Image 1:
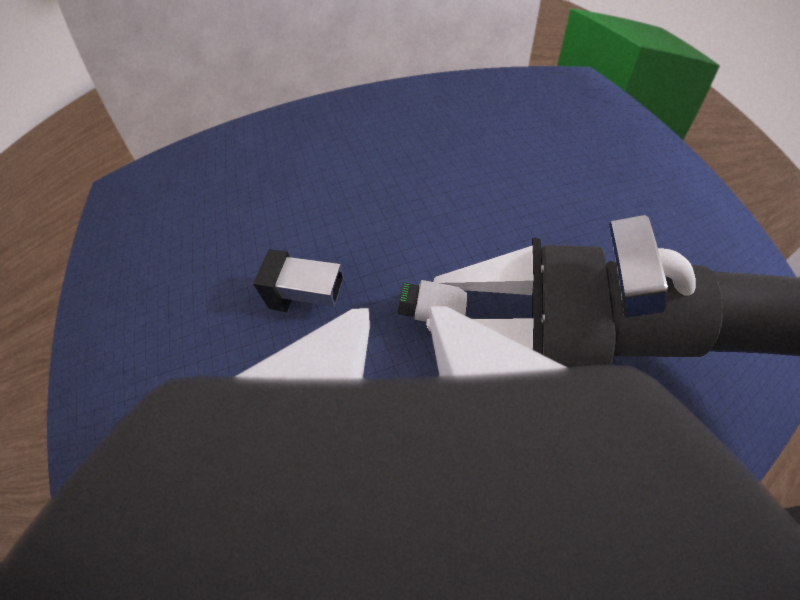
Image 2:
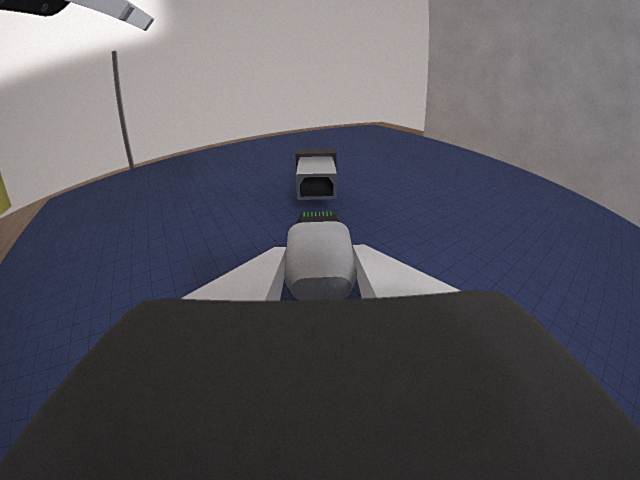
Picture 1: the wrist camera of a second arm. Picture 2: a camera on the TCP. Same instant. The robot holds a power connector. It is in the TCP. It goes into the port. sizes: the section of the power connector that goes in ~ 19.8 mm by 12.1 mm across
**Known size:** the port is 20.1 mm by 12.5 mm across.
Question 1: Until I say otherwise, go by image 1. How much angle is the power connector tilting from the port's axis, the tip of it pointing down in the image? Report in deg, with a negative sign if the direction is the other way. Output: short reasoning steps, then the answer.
Tip at (400, 296)
30 mm back along its center line: (446, 305)
If it were straight, that would be at (447, 303)
The difference has a component of 1.6 px down in the image
At about 1.57 px/mm, that's 1.6 / 1.57 = 1.0 mm
Its back end leans asin(1.0 / 30) = 2° that way, so its tip points up in the image
Answer: -2
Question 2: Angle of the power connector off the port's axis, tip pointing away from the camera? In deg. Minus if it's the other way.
-5
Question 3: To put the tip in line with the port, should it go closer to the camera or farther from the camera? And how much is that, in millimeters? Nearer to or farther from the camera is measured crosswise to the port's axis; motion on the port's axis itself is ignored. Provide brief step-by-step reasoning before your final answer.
Image 1: tip at (400, 296), port at (337, 285)
Image 2: tip at (317, 222), port at (316, 186)
Let g be the gap along the axis, d the offset away from image 1's camera, and s the offset downward in image 1
s ≈ 0.7 mm
In image 1 it looks 40.7 mm out along the axis: 0.96 g + 0.28 d = 40.7
In image 2 it looks 16.5 mm out along the axis: 0.36 g + 0.8 d + 0.47 s = 16.5
Solving: g = 42.0 mm, d = 1.3 mm
Answer: 1.3 mm closer
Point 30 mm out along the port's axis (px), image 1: (382, 292)
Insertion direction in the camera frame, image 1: [-0.98, -0.15, 0.11]
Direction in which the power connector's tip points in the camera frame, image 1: [-0.98, -0.19, 0.02]
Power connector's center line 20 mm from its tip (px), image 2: (319, 250)
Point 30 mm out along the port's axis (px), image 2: (317, 208)
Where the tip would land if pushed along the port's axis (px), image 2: (316, 188)
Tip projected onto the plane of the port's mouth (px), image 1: (337, 286)
